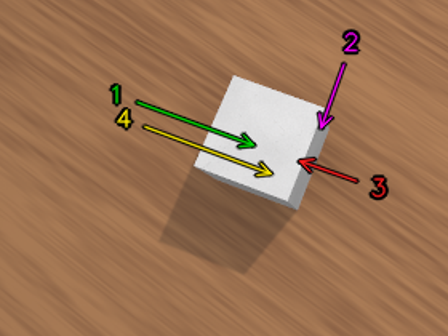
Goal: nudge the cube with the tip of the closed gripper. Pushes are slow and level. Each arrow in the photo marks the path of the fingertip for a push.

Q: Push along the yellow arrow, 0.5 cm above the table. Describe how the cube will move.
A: It slides, and turns counterclockwise by about 70° (seen from above).
